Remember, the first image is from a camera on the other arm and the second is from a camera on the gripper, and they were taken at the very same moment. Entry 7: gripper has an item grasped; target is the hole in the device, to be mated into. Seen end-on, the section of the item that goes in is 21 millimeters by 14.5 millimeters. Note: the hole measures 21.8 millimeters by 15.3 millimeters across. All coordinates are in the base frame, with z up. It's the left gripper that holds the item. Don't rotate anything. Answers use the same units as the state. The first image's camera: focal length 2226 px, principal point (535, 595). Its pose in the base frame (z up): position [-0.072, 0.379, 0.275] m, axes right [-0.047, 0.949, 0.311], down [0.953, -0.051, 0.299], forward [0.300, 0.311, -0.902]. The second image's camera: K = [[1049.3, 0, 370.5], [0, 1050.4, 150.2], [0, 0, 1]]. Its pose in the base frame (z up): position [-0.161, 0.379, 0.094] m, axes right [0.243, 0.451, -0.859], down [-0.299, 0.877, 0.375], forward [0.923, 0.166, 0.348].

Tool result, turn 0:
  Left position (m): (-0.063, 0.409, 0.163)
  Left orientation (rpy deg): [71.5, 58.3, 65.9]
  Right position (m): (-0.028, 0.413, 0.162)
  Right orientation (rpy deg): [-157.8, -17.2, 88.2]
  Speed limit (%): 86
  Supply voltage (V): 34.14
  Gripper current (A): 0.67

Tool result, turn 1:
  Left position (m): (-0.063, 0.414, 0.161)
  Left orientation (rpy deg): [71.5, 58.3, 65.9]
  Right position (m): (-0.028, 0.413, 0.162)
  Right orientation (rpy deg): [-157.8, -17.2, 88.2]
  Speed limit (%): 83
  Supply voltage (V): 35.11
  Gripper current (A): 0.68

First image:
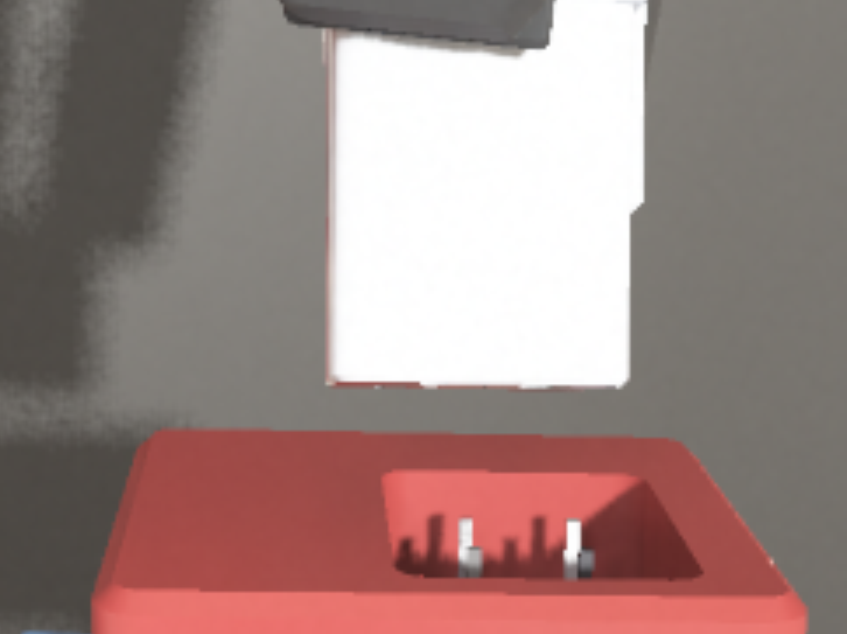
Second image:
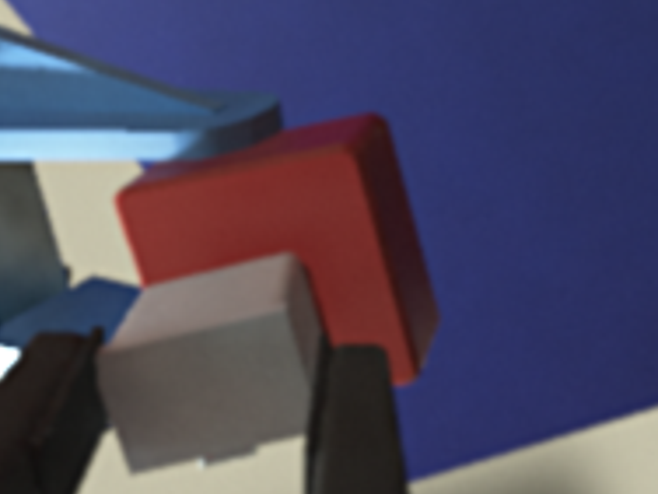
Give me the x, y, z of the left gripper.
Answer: (-0.063, 0.414, 0.161)

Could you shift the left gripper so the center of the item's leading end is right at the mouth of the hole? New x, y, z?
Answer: (-0.056, 0.417, 0.163)

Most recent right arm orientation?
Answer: [-157.8, -17.2, 88.2]
